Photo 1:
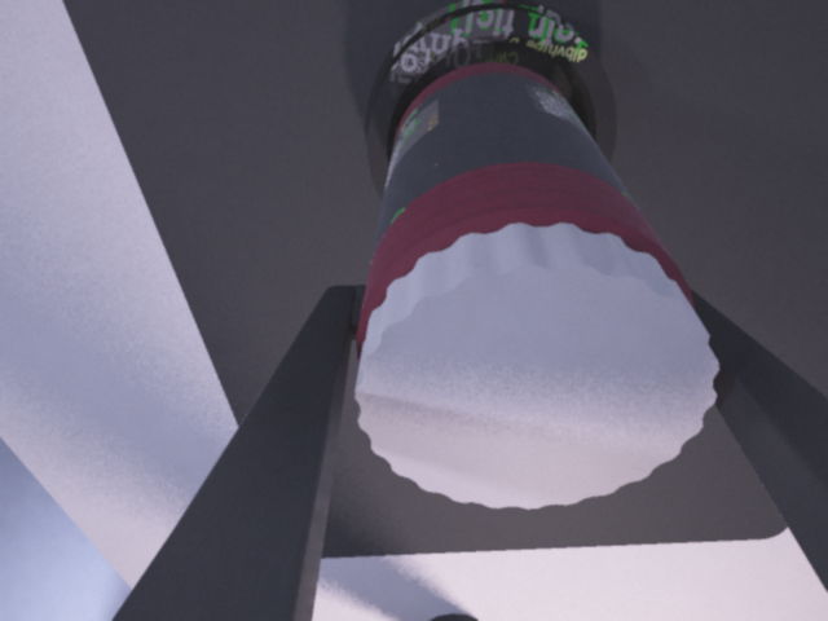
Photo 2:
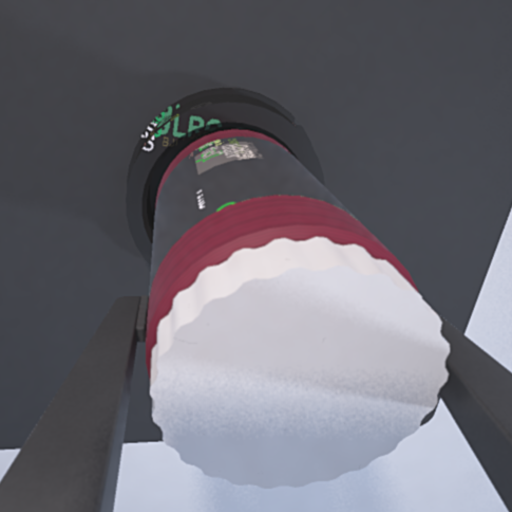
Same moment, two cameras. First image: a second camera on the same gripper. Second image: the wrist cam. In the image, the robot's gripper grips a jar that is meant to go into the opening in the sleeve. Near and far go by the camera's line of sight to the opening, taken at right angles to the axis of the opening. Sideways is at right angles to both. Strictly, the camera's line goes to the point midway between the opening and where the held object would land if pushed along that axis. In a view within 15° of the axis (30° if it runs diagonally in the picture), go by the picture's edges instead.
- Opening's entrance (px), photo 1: [490, 151]
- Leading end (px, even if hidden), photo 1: [484, 160]
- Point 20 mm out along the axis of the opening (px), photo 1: [498, 172]
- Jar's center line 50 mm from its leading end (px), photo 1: [497, 231]
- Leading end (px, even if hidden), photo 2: [230, 209]
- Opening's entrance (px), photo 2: [224, 211]
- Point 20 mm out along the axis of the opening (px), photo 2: [228, 231]
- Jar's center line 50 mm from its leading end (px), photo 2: [249, 261]
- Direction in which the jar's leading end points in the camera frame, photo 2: [-0.04, -0.55, 0.83]
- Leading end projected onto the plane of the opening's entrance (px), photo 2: [230, 206]
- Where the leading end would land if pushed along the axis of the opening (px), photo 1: [483, 157]
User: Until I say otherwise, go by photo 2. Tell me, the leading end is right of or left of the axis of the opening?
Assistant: Right
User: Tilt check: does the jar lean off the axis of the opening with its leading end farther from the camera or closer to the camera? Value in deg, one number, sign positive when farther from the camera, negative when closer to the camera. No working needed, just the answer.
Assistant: 2
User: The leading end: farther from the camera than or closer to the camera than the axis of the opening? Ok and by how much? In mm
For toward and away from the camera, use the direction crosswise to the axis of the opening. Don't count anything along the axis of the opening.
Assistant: Closer, 1.7 mm
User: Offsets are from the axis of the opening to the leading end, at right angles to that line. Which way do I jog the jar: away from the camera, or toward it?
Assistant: away
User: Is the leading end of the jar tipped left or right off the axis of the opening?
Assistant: Left
